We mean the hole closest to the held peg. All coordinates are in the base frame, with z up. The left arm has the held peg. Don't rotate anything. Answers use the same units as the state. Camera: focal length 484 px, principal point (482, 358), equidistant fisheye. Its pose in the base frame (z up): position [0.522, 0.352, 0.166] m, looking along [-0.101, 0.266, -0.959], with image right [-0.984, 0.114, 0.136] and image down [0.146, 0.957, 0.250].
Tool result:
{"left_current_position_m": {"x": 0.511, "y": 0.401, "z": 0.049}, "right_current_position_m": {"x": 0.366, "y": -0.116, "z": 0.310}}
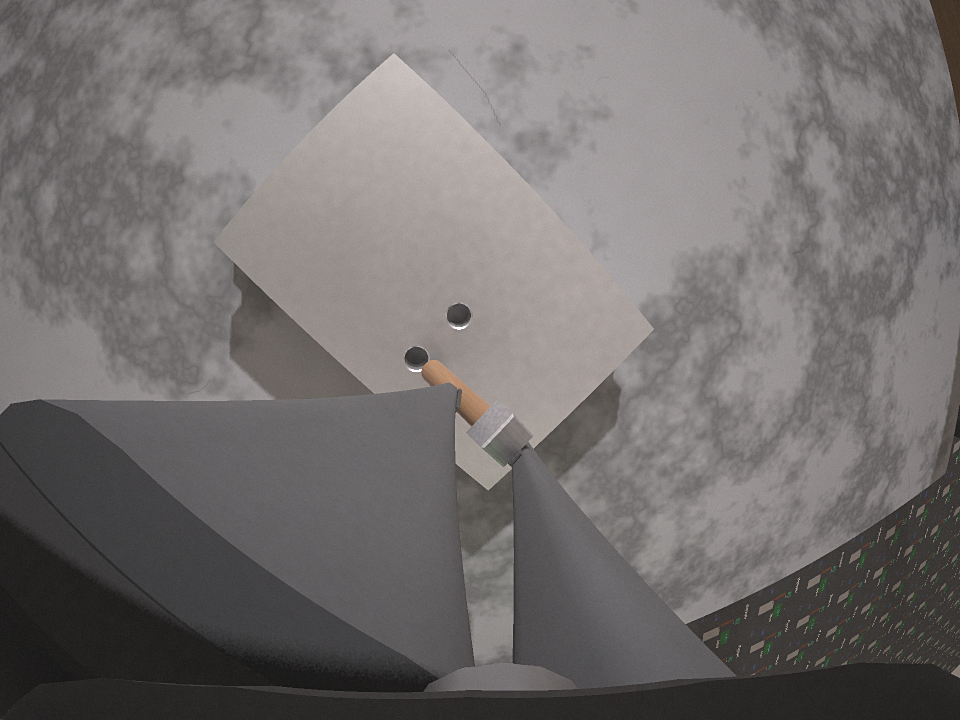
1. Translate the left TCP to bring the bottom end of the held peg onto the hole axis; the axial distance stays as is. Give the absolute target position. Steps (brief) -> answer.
Now at {"x": 0.511, "y": 0.401, "z": 0.049}
Move by {"x": 0.004, "y": -0.002, "z": 0.000}
x: 0.511 + 0.004 = 0.515
y: 0.401 - 0.002 = 0.399
z: 0.049 + 0.000 = 0.049
Final answer: {"x": 0.515, "y": 0.399, "z": 0.049}
